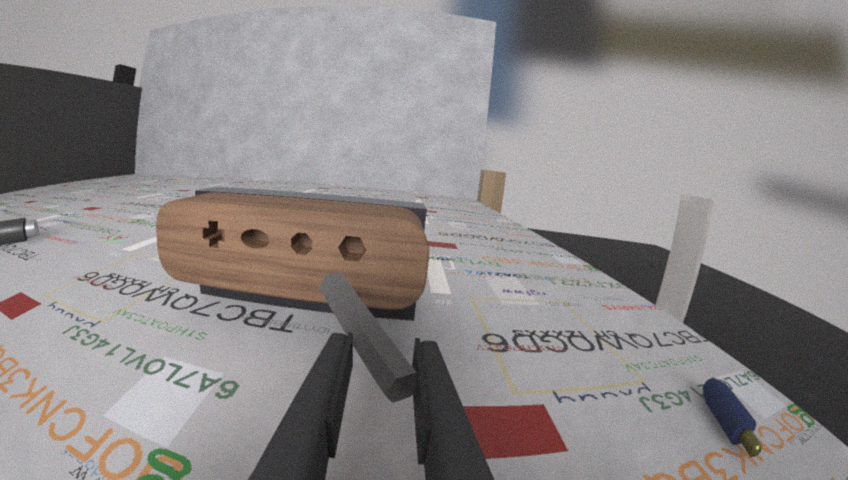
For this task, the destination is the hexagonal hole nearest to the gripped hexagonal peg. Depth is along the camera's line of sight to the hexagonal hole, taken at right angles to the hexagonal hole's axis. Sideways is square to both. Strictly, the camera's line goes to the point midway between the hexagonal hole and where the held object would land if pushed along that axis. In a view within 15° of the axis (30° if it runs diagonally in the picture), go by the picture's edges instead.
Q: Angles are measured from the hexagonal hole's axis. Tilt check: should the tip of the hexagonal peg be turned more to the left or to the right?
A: right

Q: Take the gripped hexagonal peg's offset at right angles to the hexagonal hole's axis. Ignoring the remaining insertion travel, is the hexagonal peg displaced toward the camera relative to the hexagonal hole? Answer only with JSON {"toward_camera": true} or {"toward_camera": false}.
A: {"toward_camera": false}

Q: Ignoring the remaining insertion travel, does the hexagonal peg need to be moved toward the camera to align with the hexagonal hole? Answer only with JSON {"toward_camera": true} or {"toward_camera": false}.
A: {"toward_camera": true}
